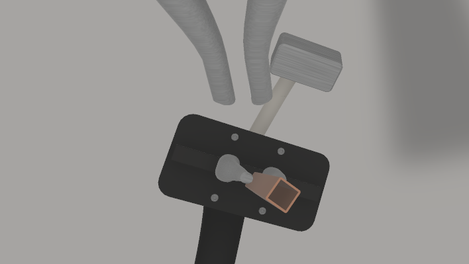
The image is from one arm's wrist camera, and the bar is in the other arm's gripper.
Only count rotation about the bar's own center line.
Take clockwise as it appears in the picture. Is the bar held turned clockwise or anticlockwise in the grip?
clockwise

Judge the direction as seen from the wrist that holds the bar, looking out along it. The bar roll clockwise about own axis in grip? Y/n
no

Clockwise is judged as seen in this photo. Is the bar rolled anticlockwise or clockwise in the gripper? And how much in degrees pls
clockwise, 19°
